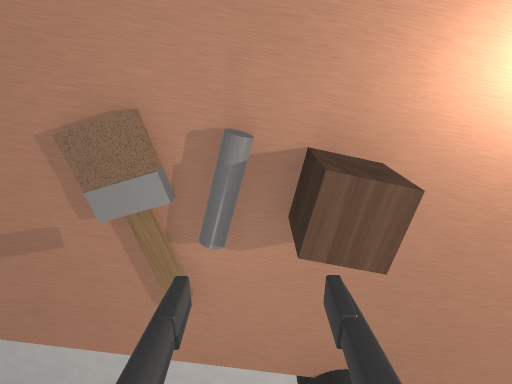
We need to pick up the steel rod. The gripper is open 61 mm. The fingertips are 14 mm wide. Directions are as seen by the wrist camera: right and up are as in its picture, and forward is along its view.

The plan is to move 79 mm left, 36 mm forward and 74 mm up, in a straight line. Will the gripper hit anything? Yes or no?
No

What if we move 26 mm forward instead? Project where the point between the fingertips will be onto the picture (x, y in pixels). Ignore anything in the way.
[257, 274]

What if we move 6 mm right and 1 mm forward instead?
[270, 290]

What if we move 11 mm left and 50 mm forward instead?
[239, 263]

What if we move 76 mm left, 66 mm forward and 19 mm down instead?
[146, 284]

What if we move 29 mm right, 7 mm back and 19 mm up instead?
[324, 251]

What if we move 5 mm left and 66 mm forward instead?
[249, 257]
